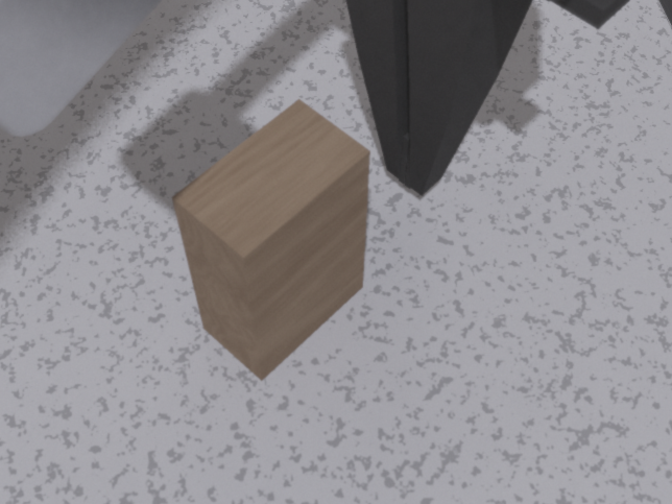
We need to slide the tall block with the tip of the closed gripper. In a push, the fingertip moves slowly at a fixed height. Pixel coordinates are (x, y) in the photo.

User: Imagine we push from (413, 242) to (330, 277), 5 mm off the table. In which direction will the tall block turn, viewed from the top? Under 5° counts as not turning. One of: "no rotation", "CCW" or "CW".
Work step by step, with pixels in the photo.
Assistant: In the photo, it goes mostly left.
The center of mass is at (279, 247). Projected to the push's height, it's at (283, 298).
The push's line passes through the center of mass.
Pushing left, through the center of mass, slides it with almost no turn.
Answer: no rotation
